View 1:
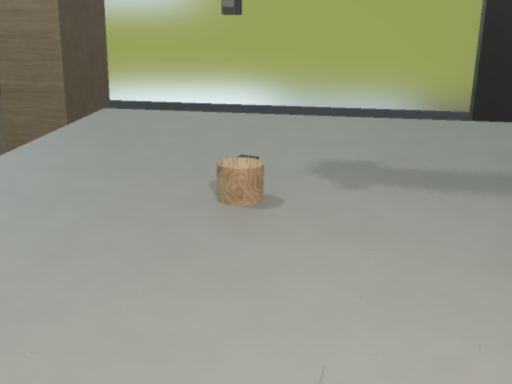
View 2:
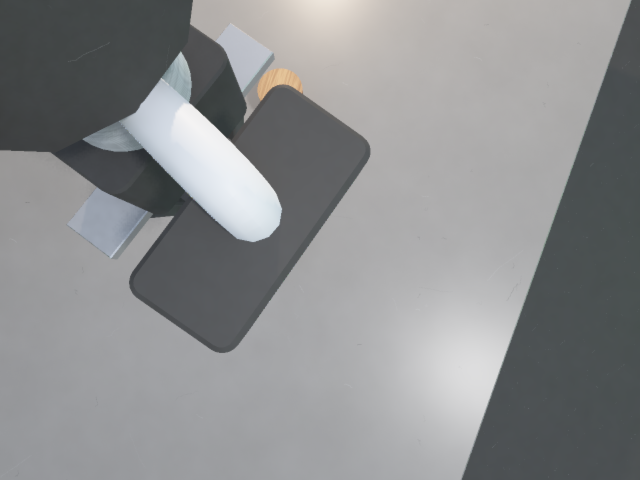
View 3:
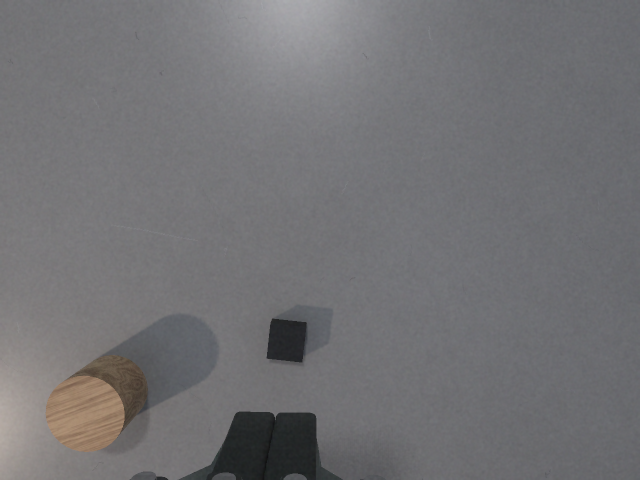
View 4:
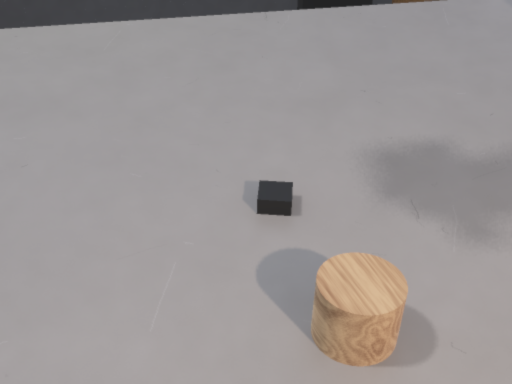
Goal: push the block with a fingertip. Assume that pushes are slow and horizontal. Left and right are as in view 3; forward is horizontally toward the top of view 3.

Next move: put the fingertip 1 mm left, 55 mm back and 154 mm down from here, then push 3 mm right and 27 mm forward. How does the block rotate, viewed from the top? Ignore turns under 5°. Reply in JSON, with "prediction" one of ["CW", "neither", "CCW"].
{"prediction": "CCW"}
